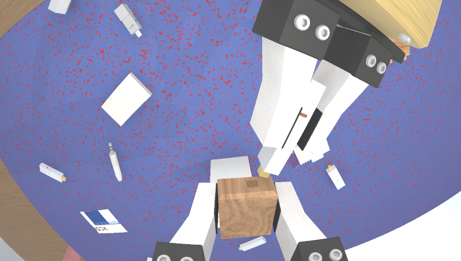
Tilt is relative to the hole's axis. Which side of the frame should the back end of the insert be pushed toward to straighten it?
Left
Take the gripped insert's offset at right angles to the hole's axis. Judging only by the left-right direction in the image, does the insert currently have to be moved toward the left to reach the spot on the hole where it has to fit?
Yes
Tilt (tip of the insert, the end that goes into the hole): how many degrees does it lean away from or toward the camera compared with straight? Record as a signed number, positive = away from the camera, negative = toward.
-9°
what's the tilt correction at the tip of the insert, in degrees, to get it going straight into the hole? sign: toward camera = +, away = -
-9°
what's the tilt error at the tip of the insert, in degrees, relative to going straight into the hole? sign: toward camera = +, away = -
+9°
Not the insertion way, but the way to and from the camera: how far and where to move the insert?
4.4 mm closer to the camera
